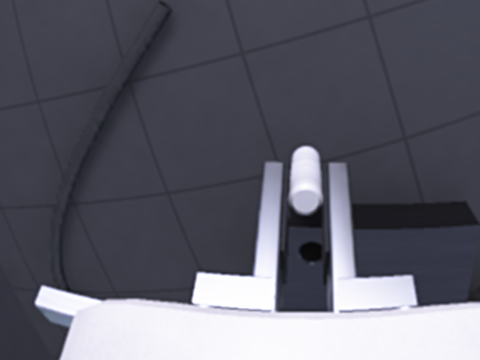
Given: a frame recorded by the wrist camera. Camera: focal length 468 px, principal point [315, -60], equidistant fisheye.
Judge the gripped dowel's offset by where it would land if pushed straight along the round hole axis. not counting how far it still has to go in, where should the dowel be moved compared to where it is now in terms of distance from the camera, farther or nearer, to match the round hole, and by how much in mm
farther, 38 mm
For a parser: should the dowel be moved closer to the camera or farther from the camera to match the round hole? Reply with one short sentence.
It should be moved farther from the camera.
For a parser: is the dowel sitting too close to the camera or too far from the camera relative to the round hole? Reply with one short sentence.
It is too close to the camera.
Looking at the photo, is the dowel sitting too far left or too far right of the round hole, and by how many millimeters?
Too far left, 7 mm
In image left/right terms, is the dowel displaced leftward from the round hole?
Yes
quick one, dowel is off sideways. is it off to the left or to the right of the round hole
to the left
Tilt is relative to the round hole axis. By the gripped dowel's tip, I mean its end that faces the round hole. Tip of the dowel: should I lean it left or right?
Right.
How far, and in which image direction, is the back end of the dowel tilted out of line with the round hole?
3° to the right
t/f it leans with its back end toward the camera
true
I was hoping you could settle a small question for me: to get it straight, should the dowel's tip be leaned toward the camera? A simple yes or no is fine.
Yes
